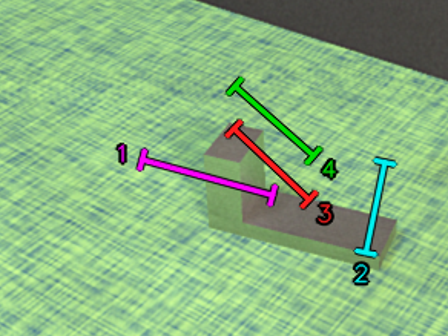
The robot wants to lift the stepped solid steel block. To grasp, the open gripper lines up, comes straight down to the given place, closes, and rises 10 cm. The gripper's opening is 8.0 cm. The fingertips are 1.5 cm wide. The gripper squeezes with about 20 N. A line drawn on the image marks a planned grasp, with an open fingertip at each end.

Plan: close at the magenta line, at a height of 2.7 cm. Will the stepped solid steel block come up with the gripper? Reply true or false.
true
